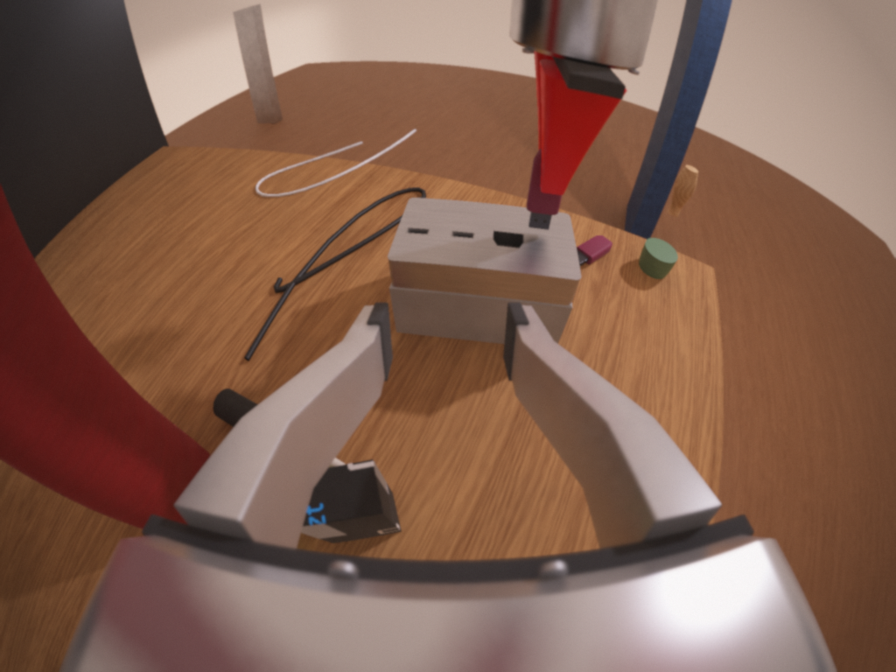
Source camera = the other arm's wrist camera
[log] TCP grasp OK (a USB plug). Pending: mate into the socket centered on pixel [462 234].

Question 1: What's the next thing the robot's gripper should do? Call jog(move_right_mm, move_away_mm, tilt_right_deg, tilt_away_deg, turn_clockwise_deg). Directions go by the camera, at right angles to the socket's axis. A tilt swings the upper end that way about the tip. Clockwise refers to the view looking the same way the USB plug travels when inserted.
jog(-43.0, -12.0, 0, -3, 0)
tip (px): (538, 226)
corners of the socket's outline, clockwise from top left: (452, 231), (473, 233), (473, 238), (451, 236)
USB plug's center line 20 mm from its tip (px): (544, 197)
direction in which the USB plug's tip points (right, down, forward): [-0.02, 0.64, 0.77]
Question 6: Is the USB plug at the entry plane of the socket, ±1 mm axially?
no
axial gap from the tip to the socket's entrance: 4.8 mm
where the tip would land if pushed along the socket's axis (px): (537, 233)
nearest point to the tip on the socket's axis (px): (463, 228)
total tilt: 3°
